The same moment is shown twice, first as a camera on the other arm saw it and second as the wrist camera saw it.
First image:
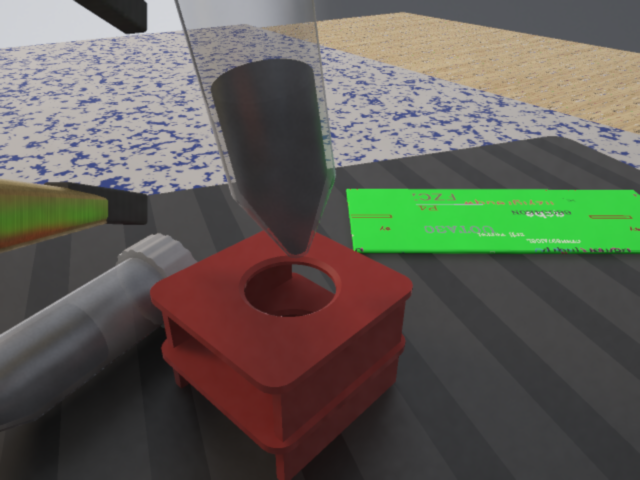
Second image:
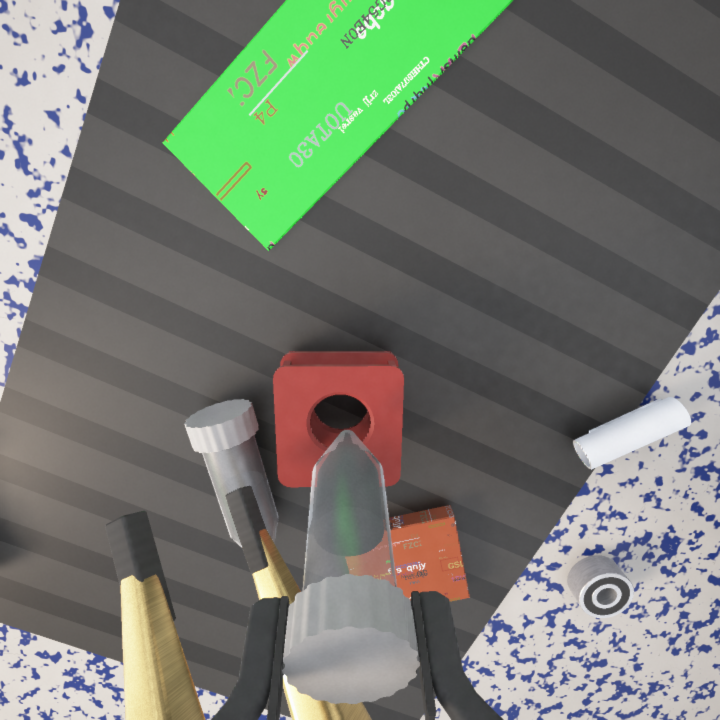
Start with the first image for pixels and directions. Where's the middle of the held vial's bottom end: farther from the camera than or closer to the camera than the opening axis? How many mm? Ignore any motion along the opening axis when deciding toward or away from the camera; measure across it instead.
closer, 1.9 mm
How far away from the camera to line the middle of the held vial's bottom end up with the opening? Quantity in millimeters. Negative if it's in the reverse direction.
+1.9
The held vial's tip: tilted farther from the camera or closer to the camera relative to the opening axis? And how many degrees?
farther, 9 degrees
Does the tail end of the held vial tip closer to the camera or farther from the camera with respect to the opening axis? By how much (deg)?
closer, 9 degrees
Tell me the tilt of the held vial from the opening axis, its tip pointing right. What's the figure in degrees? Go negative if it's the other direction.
+8
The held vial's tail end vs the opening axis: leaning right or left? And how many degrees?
left, 8 degrees
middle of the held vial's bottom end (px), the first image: (297,250)
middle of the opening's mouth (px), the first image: (290,283)
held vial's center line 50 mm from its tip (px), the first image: (259,66)
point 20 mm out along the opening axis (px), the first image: (288,221)
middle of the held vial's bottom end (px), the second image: (347,436)
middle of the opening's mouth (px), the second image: (340,424)
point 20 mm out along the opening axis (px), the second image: (339,445)
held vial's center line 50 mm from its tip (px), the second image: (349,540)
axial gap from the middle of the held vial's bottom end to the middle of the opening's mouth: 12.3 mm
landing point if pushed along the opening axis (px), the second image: (347,423)
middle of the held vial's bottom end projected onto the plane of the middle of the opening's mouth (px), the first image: (298,287)
